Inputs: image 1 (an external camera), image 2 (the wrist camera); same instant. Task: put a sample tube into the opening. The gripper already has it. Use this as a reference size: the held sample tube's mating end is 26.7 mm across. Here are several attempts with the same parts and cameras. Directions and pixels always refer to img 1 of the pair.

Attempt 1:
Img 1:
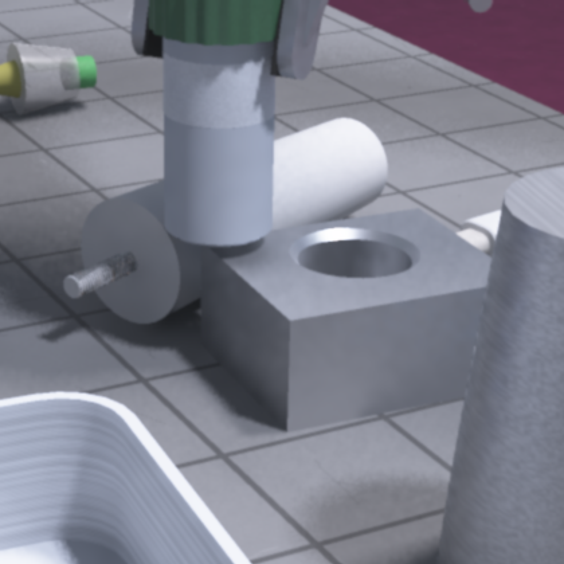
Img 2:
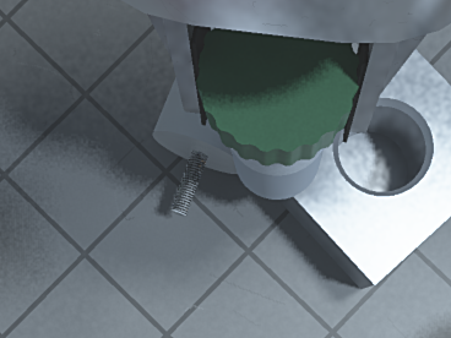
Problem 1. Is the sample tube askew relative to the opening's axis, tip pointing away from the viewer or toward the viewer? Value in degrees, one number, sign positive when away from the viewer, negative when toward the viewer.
0.0
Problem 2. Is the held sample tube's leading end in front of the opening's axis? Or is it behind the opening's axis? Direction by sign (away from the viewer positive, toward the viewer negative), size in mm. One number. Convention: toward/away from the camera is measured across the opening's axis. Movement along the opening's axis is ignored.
5
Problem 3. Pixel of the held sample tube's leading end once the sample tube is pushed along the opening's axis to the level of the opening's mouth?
(218, 241)

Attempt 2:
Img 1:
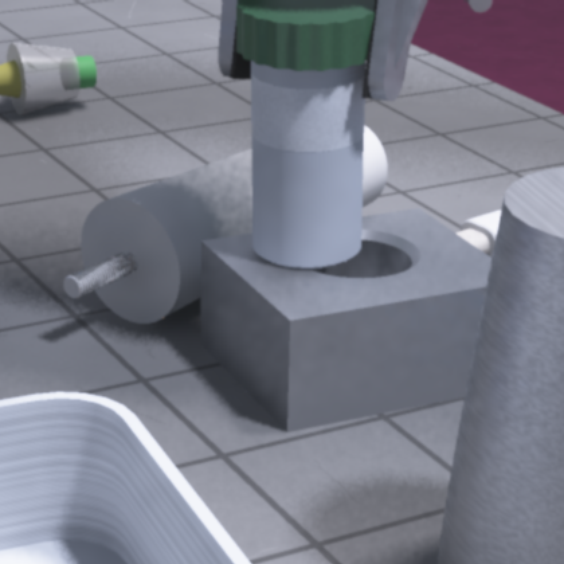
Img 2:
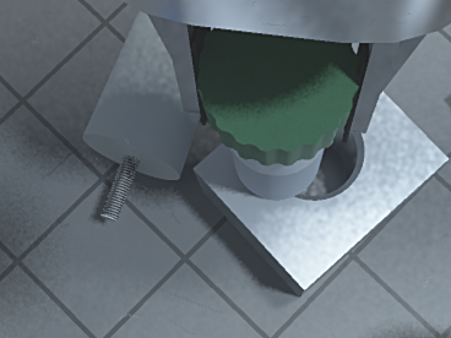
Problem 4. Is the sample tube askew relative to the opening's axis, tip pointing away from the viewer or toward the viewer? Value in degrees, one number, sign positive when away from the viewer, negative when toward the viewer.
2.3
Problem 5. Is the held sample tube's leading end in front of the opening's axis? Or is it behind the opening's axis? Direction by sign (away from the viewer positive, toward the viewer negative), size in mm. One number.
0
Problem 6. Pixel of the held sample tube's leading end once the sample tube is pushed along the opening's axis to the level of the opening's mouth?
(306, 250)

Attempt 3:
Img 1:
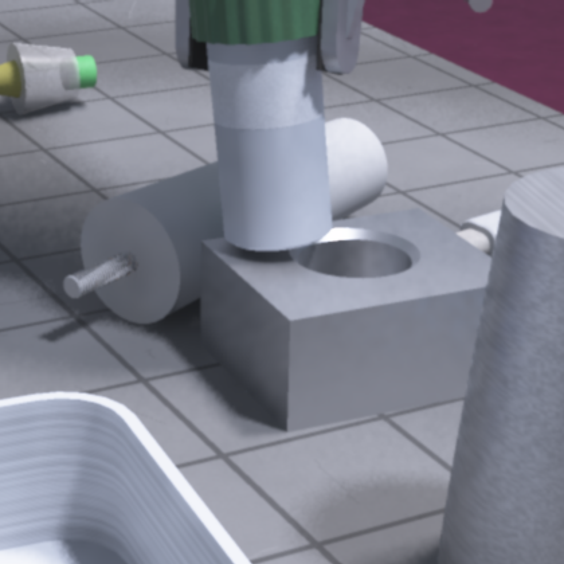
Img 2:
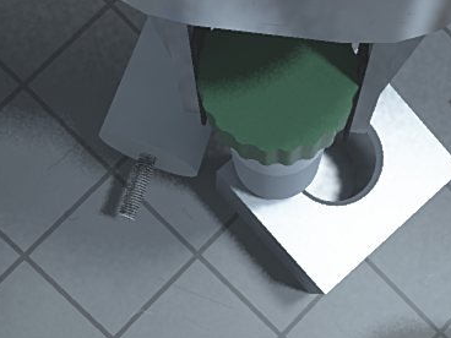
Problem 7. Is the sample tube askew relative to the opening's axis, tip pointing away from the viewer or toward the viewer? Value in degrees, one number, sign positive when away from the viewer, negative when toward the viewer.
-4.3
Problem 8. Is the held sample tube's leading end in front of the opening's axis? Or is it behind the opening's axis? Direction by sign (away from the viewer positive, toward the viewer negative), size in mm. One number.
3
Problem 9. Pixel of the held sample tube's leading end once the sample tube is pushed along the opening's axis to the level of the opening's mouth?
(278, 244)
